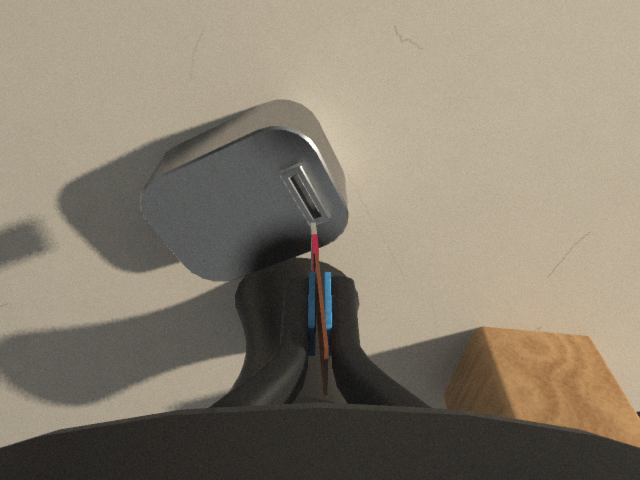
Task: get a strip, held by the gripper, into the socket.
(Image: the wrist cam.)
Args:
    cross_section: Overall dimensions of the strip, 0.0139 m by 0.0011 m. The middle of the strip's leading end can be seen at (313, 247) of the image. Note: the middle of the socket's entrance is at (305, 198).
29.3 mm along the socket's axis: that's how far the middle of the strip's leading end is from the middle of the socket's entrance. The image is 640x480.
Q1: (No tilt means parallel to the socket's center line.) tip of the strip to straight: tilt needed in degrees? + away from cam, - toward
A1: +2.0°
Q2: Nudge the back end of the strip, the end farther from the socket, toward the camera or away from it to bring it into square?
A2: Toward the camera
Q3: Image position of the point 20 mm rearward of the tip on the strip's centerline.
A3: (320, 315)
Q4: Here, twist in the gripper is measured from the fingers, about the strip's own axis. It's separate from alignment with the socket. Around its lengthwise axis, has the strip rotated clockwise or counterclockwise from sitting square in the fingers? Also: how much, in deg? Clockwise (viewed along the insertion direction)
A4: 0.1 degrees clockwise
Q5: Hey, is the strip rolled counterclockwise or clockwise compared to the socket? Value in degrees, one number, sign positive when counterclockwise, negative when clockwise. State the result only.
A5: -25.4
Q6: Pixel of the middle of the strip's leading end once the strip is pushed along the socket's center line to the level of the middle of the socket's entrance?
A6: (315, 181)
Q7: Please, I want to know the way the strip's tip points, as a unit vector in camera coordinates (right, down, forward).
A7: [-0.08, -0.63, 0.77]
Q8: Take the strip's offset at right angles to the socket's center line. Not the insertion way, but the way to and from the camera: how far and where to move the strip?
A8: 5.4 mm farther from the camera
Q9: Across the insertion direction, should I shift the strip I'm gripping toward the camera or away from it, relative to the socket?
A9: I should shift it away from the camera.
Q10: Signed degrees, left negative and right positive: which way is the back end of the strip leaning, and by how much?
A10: +4.7°
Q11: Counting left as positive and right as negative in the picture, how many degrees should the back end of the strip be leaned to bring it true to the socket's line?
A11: 4.7°
